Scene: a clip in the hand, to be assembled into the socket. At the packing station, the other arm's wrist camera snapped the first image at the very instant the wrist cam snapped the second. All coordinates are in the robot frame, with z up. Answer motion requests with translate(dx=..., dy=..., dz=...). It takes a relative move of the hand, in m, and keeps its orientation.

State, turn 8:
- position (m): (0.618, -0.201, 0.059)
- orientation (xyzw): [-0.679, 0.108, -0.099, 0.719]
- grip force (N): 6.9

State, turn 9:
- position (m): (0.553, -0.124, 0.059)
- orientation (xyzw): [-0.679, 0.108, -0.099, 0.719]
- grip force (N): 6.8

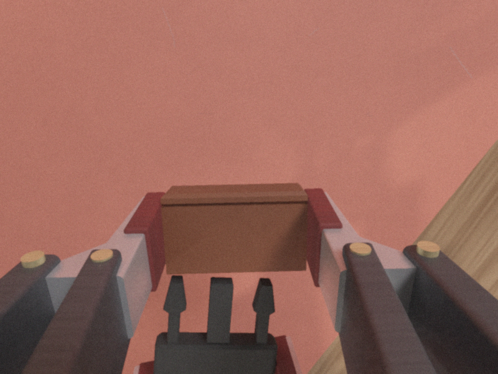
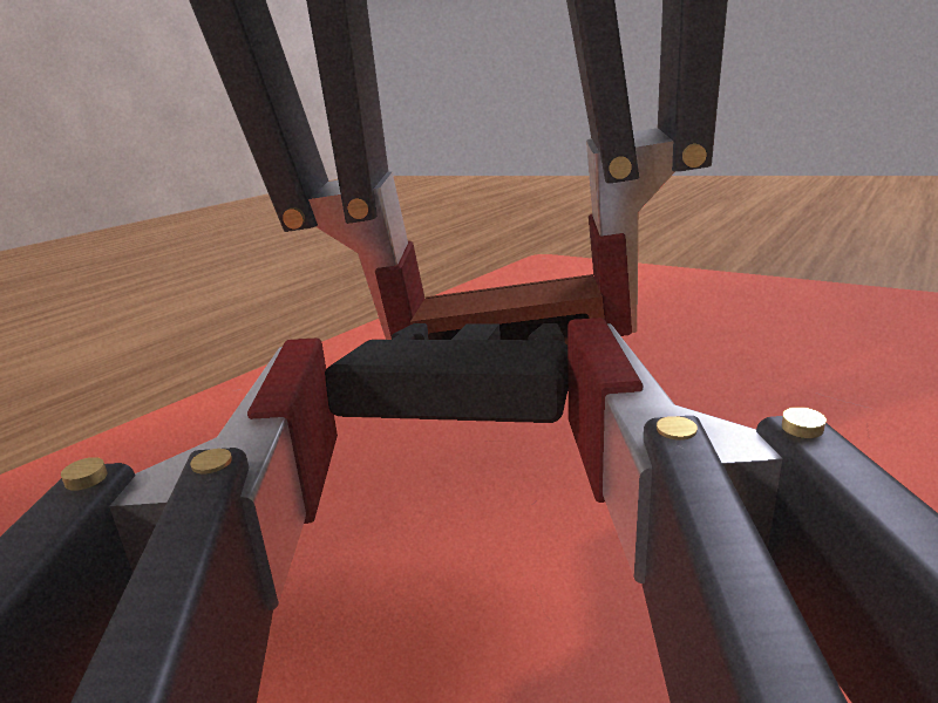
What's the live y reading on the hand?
-0.124 m

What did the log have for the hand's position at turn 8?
(0.618, -0.201, 0.059)
